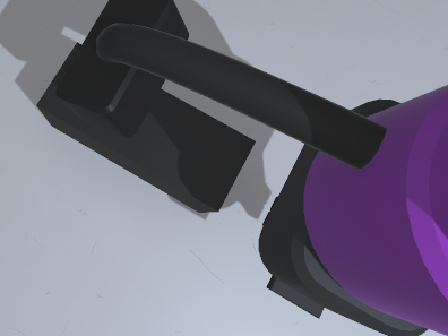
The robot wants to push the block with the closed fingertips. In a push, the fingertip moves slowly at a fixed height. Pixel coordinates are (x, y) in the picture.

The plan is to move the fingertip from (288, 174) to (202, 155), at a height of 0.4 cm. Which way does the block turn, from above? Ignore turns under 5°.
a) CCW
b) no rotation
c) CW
b
